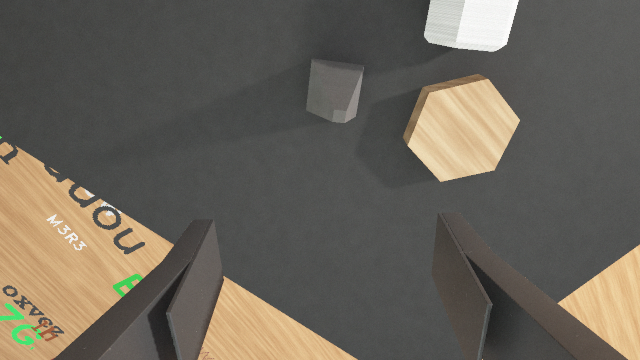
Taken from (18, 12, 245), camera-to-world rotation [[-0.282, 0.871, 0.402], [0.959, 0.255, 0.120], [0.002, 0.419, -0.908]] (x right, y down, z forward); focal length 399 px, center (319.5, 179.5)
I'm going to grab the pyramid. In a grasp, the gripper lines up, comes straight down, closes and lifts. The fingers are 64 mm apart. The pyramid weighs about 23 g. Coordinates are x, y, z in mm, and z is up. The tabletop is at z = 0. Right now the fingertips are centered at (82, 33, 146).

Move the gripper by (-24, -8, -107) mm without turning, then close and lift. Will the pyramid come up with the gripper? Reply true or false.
true
